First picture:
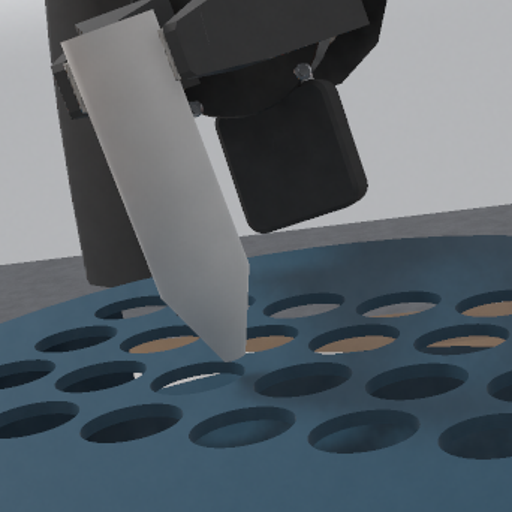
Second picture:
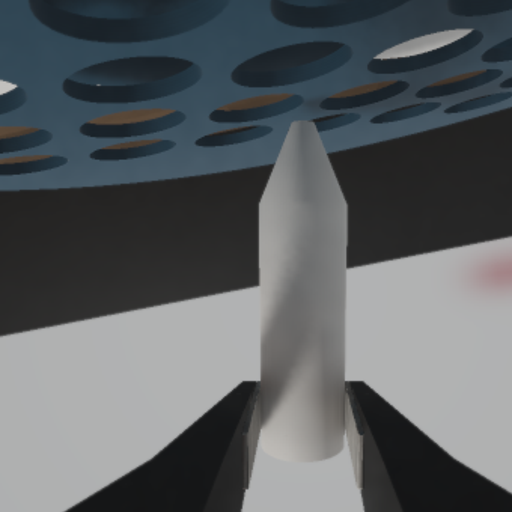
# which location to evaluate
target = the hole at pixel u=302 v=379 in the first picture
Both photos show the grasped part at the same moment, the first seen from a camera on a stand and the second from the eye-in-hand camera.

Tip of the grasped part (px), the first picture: (234, 357)
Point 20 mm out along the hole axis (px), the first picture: (288, 290)
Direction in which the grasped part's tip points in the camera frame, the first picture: [0.33, 0.92, 0.20]
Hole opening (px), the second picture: (363, 96)
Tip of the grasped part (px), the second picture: (302, 122)
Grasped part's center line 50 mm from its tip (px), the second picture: (302, 338)
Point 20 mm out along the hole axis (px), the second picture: (378, 180)
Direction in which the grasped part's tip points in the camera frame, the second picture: [0.00, -0.99, -0.14]
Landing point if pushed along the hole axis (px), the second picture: (299, 102)
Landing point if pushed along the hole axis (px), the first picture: (237, 376)

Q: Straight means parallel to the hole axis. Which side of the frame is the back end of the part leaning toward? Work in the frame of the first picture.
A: Left

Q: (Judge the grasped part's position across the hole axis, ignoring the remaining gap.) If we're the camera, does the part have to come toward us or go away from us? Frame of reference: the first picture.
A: toward us

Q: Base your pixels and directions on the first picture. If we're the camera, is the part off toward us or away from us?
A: away from us

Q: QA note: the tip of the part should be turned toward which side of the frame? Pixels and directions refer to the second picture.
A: Left

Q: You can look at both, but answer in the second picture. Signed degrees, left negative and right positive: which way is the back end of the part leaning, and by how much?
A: -11.1°
